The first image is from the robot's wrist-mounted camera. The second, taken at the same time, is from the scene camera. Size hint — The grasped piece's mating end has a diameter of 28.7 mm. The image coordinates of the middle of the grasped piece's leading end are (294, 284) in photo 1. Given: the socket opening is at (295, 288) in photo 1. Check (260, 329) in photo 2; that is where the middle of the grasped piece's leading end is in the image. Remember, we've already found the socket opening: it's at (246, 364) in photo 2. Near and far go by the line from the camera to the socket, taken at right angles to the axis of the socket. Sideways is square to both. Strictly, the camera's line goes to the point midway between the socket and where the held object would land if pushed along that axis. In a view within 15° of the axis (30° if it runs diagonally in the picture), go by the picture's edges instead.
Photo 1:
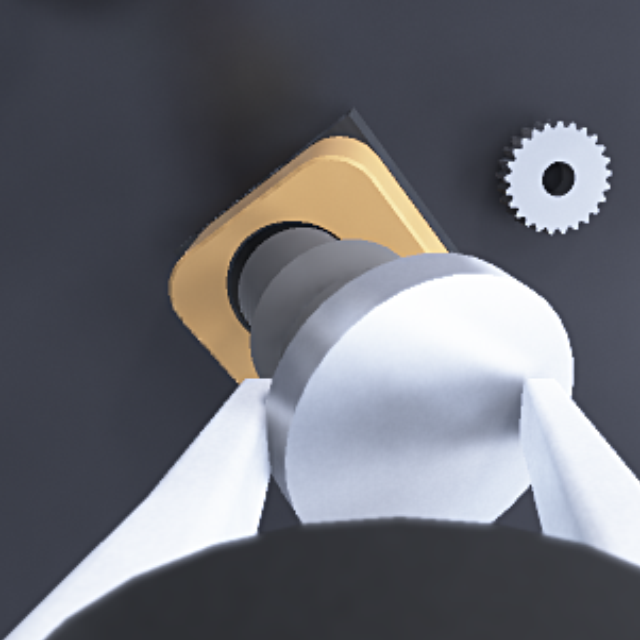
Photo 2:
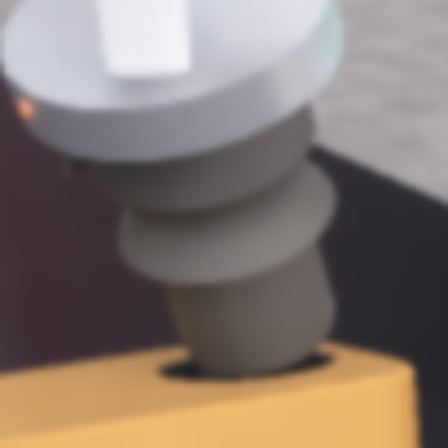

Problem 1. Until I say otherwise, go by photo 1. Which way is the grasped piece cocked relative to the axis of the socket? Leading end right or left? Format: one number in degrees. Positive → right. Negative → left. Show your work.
Leading end at (294, 284)
50 mm back along its center line: (390, 379)
If it were straight, that would be at (264, 370)
The difference has a component of 123.9 px right
At about 5.37 px/mm, that's 123.9 / 5.37 = 23.1 mm
Its back end leans asin(23.1 / 50) = 28° that way, so its leading end points left
Answer: -28

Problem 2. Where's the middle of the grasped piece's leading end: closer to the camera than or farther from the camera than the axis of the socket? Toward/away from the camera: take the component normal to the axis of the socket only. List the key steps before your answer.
Photo 1: leading end at (294, 284), socket at (295, 288)
Photo 2: leading end at (260, 329), socket at (246, 364)
Let g be the gap along the axis, d the offset away from photo 1's camera, and s the offset to the right in photo 1
s ≈ -0.5 mm
In photo 1 it looks -1.0 mm out along the axis: 0.34 g + 0.94 d = -1.0
In photo 2 it looks 6.3 mm out along the axis: 0.98 g + 0.09 d - 0.15 s = 6.3
Solving: g = 6.7 mm, d = -3.5 mm
Answer: Closer
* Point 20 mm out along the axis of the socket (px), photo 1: (285, 317)
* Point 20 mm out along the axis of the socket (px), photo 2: (236, 259)
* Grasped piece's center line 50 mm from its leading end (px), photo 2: (193, 106)
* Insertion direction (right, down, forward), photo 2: [0.05, 0.97, 0.25]
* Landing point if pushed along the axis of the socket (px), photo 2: (263, 364)
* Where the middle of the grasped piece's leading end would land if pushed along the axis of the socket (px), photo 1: (298, 275)

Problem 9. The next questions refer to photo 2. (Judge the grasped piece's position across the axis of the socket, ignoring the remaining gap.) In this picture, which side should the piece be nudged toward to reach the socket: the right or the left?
It should be nudged toward the left.
